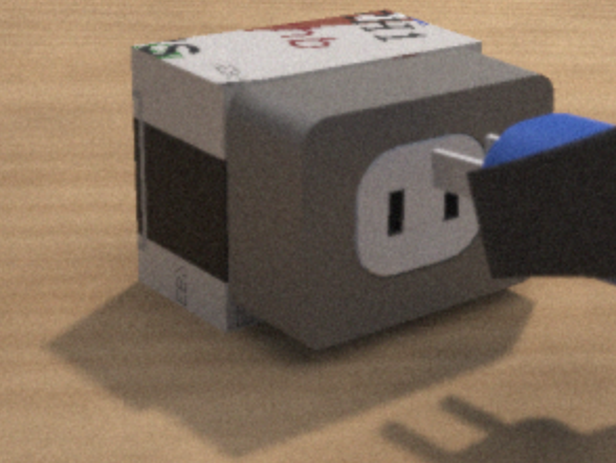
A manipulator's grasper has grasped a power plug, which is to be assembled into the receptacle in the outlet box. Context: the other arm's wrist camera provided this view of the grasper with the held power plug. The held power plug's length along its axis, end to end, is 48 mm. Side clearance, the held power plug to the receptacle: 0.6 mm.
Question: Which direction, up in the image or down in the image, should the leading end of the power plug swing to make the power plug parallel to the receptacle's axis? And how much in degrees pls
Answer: Up, 5°
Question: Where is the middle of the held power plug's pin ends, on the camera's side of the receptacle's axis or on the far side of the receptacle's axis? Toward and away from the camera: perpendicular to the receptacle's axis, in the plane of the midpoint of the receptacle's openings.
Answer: Camera's side
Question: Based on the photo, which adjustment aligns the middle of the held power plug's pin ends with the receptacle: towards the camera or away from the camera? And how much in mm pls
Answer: Away, 4.7 mm
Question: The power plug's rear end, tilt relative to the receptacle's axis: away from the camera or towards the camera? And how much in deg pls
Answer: Away, 2°
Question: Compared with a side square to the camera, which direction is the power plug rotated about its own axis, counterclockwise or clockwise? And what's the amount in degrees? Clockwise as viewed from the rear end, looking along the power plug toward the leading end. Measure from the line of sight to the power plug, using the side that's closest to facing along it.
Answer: Counterclockwise, 23°
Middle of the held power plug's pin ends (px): [460, 159]
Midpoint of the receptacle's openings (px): [424, 205]
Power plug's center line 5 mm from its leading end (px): [482, 165]
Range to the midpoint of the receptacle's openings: 26.5 cm
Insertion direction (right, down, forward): [-0.73, -0.30, 0.61]
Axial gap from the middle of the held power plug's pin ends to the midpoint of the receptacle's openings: 8.3 mm
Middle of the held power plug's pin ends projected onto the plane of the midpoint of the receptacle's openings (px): [429, 146]
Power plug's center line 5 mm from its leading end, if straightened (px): [480, 167]
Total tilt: 5°
